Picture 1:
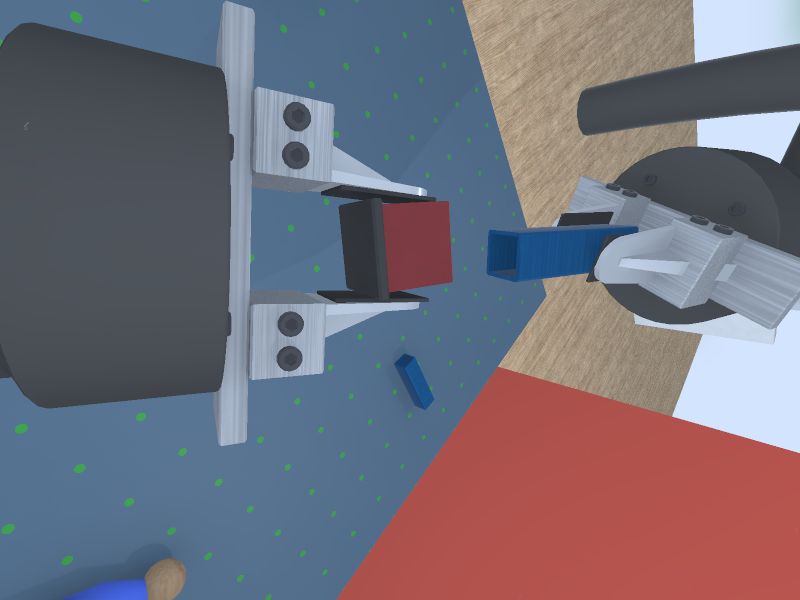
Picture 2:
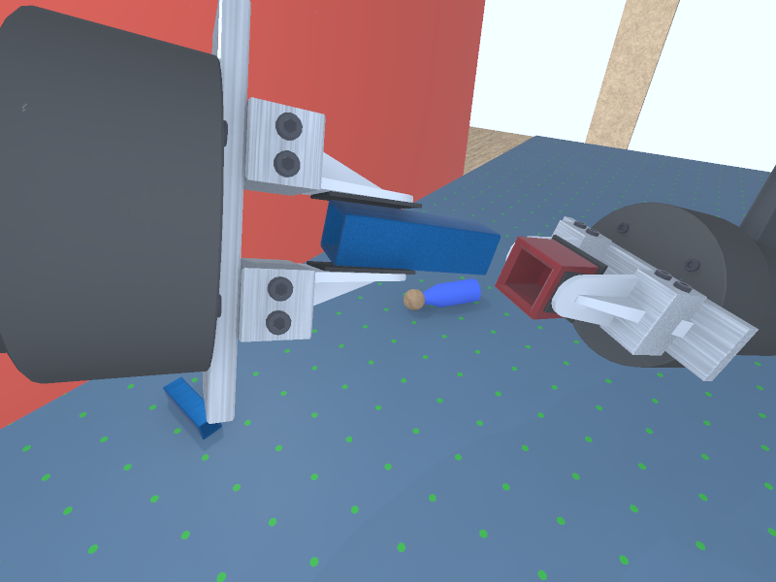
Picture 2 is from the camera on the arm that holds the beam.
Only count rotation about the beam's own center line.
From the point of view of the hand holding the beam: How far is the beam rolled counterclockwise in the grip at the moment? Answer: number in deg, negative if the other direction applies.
-19
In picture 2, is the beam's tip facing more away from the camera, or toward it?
Away
